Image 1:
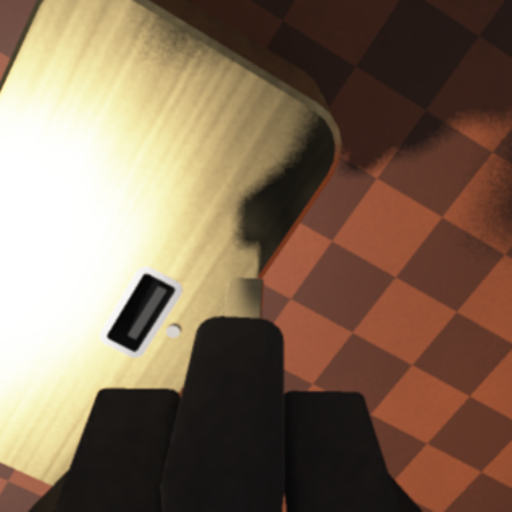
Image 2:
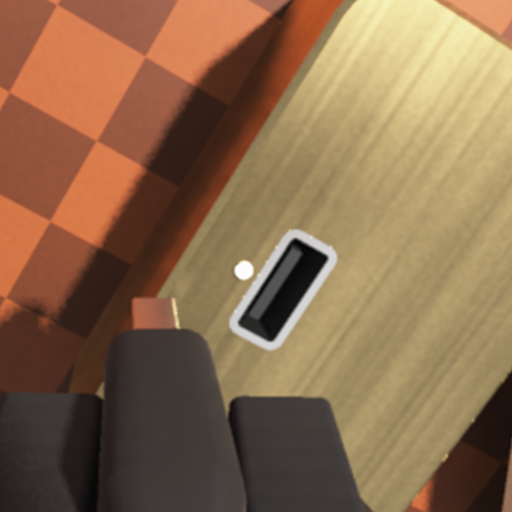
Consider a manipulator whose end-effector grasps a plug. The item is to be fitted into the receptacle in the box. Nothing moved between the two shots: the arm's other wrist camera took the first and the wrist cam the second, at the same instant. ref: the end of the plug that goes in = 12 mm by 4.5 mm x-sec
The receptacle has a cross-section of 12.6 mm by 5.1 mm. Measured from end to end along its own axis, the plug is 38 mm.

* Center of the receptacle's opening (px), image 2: (282, 290)
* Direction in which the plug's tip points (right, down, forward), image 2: [-0.08, -0.21, 0.98]
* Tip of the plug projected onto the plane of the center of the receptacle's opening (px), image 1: (246, 292)
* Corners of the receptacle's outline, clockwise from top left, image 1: (144, 271), (177, 288), (136, 353), (104, 337)
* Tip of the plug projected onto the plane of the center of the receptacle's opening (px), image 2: (152, 322)
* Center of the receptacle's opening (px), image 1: (140, 313)
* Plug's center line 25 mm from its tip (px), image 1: (228, 469)

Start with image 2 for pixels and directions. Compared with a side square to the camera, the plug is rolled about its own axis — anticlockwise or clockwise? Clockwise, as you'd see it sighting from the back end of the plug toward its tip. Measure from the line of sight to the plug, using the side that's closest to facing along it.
Clockwise
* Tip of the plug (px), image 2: (152, 349)
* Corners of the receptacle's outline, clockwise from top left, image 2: (293, 235), (330, 256), (272, 343), (235, 324)

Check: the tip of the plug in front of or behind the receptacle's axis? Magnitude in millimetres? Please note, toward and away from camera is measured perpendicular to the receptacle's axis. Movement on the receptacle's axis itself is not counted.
Behind, 1 mm

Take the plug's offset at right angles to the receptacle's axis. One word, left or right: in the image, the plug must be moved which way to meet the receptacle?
right

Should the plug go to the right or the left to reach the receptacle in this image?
The right
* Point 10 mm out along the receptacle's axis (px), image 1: (125, 355)

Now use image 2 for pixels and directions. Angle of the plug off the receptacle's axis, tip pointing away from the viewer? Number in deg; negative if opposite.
1.1

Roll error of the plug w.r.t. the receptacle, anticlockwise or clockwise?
Anticlockwise

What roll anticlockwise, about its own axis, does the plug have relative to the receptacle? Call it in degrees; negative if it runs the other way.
29.4
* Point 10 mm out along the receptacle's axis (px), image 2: (299, 330)
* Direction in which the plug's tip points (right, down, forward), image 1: [0.06, -0.37, 0.93]
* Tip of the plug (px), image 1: (245, 317)
